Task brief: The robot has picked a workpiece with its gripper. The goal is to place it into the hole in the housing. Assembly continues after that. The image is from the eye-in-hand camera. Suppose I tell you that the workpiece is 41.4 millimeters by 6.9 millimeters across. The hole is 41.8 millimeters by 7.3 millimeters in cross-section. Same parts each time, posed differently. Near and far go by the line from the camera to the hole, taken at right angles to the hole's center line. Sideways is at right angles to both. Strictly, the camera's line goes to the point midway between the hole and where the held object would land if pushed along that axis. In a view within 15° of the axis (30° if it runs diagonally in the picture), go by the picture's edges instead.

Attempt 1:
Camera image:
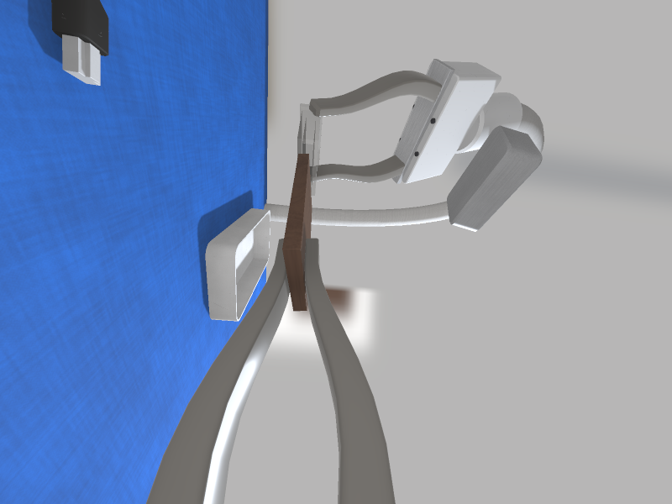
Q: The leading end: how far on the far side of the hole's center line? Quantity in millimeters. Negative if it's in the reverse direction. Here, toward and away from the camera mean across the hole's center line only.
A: 0
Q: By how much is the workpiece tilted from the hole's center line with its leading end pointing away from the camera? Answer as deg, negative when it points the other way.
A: 13

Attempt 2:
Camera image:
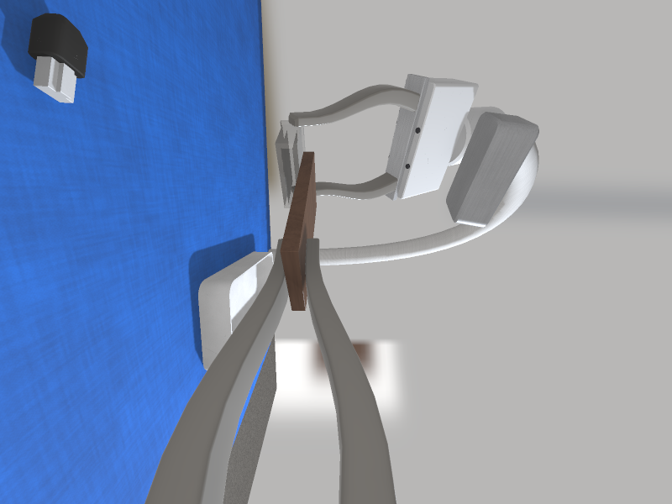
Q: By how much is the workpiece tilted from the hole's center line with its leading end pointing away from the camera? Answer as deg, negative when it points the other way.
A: -2

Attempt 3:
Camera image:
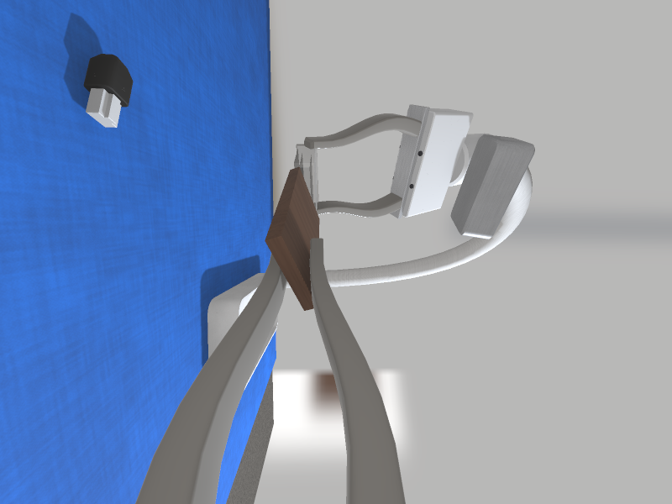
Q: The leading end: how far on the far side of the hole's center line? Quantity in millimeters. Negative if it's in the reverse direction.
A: -2
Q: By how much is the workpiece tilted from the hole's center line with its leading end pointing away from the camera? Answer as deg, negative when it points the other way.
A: 3

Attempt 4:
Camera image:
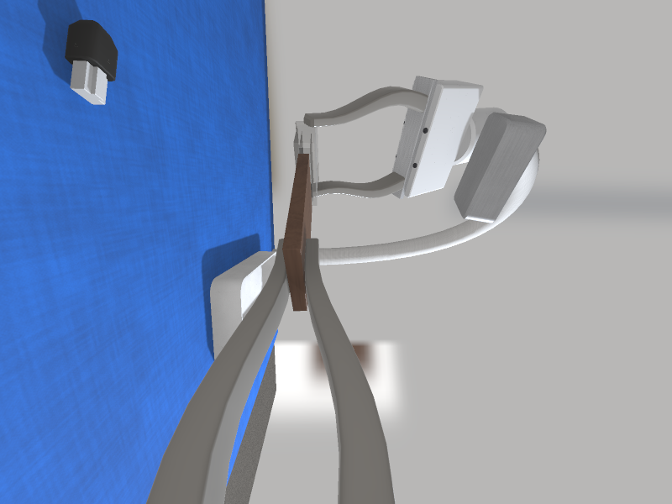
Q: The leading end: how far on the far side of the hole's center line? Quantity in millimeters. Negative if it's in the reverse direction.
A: 0
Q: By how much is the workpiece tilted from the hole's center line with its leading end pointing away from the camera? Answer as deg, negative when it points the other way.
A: 0

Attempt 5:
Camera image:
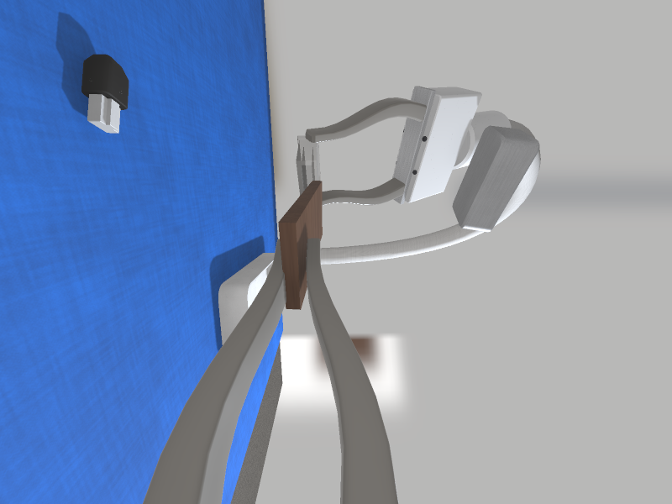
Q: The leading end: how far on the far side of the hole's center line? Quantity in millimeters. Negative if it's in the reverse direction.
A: 7
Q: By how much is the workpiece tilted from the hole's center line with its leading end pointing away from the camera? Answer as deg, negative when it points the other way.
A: 18

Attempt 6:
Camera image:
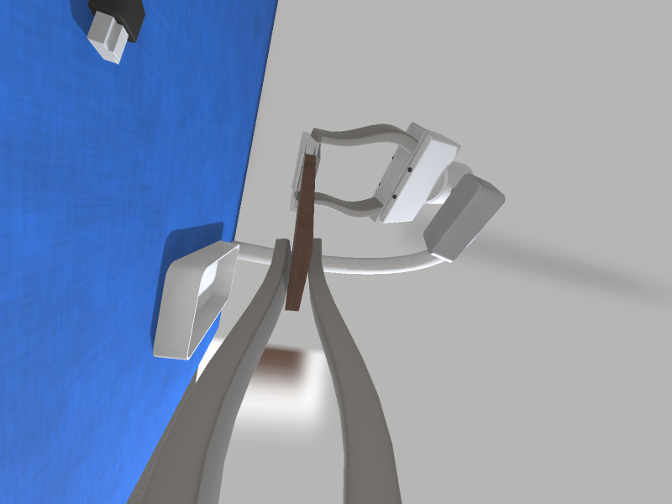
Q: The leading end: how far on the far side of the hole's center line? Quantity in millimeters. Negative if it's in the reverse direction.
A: -10
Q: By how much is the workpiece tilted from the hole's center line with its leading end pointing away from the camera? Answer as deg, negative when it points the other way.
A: -1

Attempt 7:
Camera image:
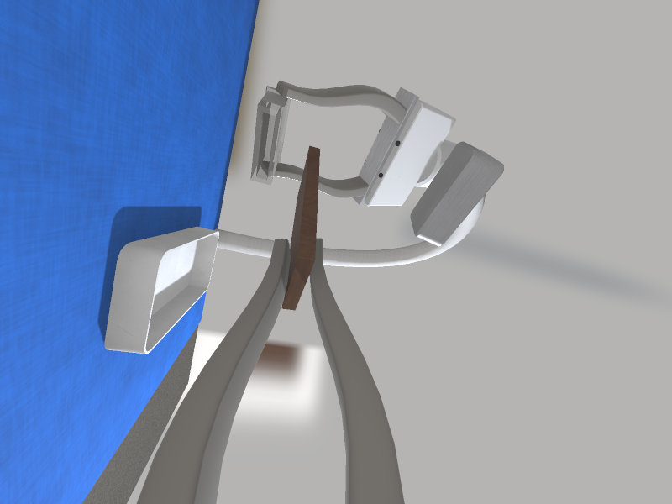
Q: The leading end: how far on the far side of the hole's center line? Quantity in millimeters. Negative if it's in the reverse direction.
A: 7
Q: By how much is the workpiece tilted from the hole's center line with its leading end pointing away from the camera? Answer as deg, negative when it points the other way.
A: -5

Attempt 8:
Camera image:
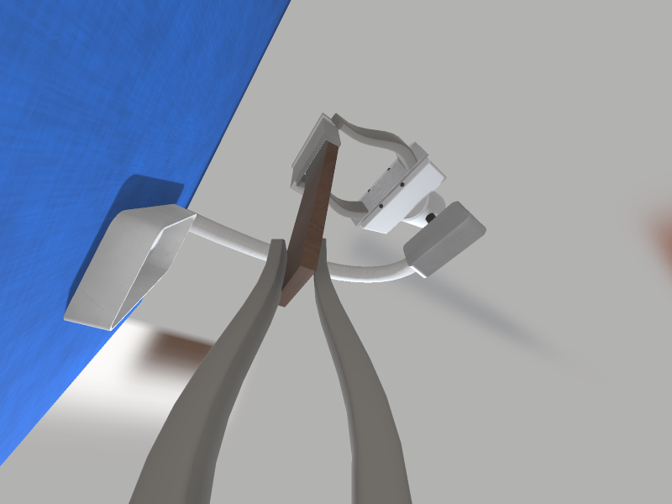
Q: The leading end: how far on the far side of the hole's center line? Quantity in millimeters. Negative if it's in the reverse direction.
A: -5
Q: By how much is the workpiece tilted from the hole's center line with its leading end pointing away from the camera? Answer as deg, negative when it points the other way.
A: -11
